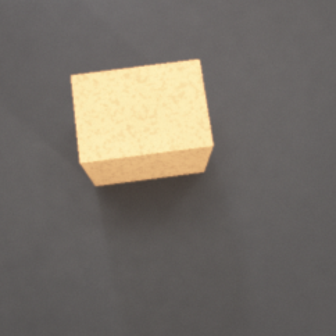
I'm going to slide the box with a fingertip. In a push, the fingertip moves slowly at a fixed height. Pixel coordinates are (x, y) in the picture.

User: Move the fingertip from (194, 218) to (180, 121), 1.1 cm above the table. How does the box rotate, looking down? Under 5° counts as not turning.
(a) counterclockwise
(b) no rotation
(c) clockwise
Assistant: a
